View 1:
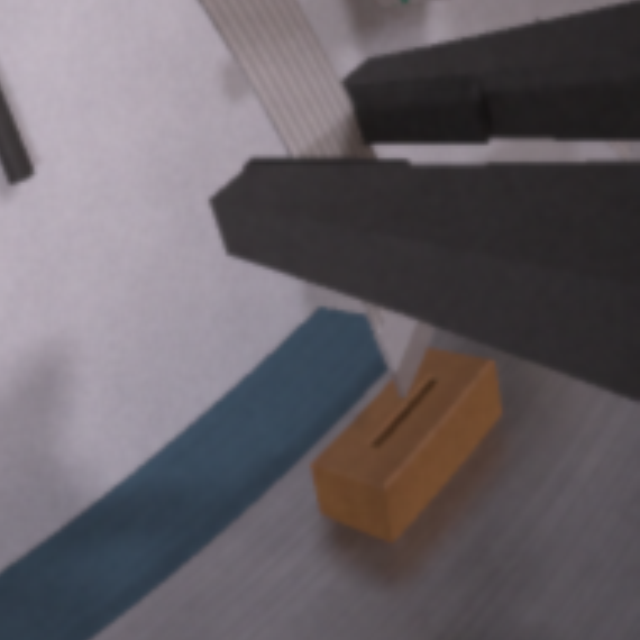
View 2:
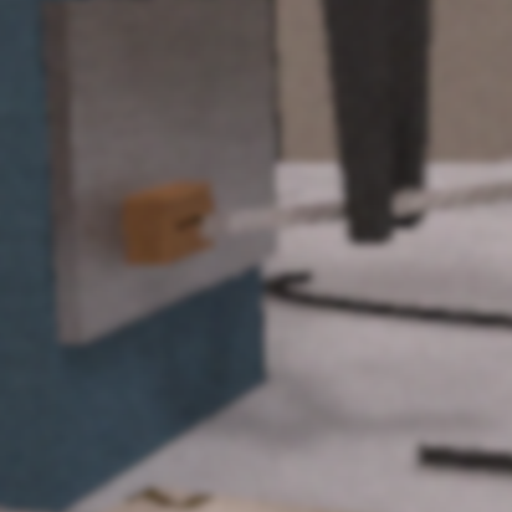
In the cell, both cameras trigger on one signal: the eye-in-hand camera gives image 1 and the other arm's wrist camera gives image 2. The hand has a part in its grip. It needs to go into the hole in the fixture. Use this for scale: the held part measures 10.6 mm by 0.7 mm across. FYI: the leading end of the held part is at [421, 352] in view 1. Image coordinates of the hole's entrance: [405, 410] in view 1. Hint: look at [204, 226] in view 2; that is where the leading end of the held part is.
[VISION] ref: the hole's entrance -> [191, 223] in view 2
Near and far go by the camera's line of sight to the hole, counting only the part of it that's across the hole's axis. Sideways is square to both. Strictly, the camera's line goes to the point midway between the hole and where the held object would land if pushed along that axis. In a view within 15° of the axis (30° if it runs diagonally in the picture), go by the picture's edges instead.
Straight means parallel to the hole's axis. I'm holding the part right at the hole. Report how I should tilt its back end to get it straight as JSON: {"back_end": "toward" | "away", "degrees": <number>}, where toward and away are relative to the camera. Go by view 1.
{"back_end": "away", "degrees": 16}
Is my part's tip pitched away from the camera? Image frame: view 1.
Yes.
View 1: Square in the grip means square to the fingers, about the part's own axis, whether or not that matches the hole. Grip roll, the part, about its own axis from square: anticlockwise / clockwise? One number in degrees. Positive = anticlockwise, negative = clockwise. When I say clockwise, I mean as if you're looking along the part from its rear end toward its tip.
+9
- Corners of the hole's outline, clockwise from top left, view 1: [429, 376], [438, 378], [378, 445], [369, 442]
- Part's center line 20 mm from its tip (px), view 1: [363, 213]
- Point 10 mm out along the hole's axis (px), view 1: [387, 324]
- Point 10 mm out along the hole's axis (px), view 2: [250, 224]
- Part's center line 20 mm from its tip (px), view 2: [333, 211]
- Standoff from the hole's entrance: 3.9 mm
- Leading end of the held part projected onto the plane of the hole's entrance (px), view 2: [180, 226]
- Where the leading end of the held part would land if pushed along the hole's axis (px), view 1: [427, 385]
